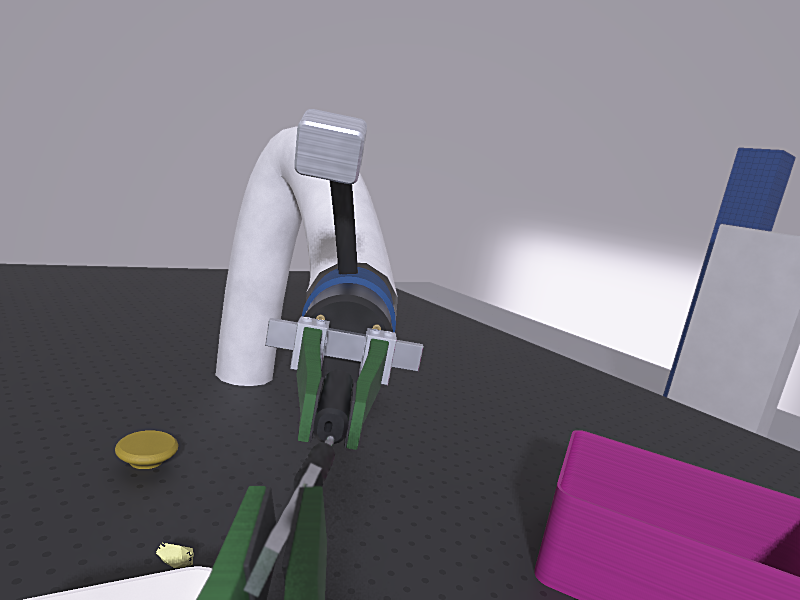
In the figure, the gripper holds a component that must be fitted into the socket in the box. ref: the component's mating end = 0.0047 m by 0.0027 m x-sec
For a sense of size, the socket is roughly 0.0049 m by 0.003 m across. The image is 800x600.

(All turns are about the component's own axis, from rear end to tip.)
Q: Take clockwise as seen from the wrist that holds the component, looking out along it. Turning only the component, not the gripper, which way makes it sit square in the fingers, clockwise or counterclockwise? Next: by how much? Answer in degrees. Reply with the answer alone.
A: Counterclockwise, 25°
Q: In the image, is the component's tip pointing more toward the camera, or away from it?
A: Away
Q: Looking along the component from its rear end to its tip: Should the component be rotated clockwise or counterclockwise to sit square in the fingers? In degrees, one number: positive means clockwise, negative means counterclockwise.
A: -25
